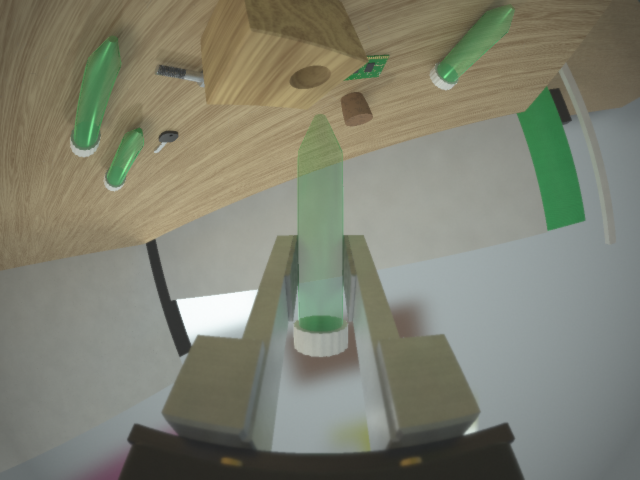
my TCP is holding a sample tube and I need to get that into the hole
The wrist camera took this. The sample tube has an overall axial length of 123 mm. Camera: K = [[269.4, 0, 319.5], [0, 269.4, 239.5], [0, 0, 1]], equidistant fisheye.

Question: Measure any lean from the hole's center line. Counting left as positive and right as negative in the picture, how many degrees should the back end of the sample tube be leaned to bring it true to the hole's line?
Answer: -14.0°
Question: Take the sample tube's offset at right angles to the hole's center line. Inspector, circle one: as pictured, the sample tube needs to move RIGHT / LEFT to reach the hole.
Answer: Right
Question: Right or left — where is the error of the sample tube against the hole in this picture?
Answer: Left
